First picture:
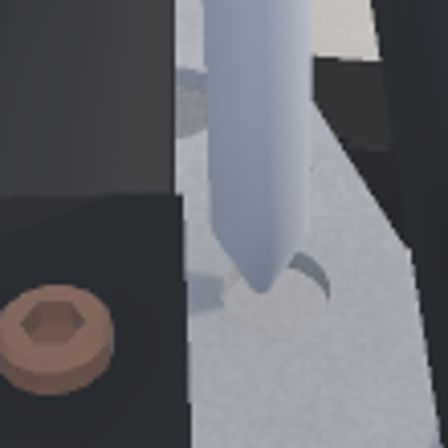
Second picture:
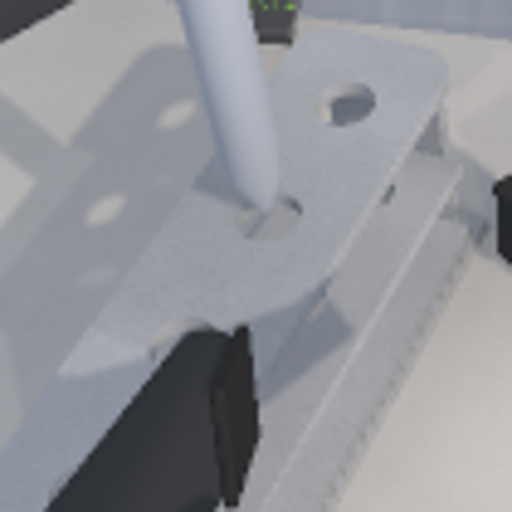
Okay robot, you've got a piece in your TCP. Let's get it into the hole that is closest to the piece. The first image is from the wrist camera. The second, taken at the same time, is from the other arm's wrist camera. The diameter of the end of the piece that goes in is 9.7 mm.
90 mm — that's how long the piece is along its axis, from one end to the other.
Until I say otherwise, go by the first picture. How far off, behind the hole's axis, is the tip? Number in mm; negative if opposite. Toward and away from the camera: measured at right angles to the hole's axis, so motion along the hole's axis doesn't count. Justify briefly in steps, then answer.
The first picture: tip at (261, 283), hole at (276, 290)
The second picture: tip at (262, 207), hole at (269, 217)
Let g be the gap along the axis, d the offset away from the first picture's camera, and s the offset to the right in the first picture
s ≈ -1.5 mm
In the first picture it looks 0.7 mm out along the axis: 0.61 g + 0.79 d + 0.01 s = 0.7
In the second picture it looks -0.6 mm across the axis (right is positive): 0.91 d + 0.42 s = -0.6
Solving: g = 1.1 mm, d = 0.0 mm
So: 0.0

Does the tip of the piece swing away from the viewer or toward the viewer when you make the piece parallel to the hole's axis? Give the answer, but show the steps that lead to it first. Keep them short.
If it were straight, the piece would be seen about 38° from end-on
It's seen about 42° from end-on
Its tail end leans 42 - 38 = 4° away from the viewer, so its tip points toward the viewer
So: away

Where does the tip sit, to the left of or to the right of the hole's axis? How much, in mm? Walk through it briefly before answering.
Tip at (261, 283), hole at (276, 290)
Gap along the axis ≈ 1.1 mm
Pushed straight in, it lands at (261, 290)
Its miss has a component of 15.0 px to the left
Scale that way ≈ 10.04 px/mm
Offset = 15.0 / 10.04 = 1.5 mm
So: left, 1.5 mm

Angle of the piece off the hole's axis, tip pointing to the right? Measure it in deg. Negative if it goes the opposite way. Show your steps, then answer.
Tip at (261, 283)
30 mm back along its center line: (257, 52)
If it were straight, that would be at (258, 67)
The difference has a component of 0.6 px to the left
At about 11.1 px/mm, that's 0.6 / 11.1 = 0.1 mm
Its tail end leans asin(0.1 / 30) = 0° that way
So: 0
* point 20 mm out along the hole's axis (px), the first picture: (275, 152)
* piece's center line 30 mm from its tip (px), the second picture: (226, 59)
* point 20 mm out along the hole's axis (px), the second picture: (240, 127)
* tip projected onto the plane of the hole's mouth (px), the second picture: (264, 212)
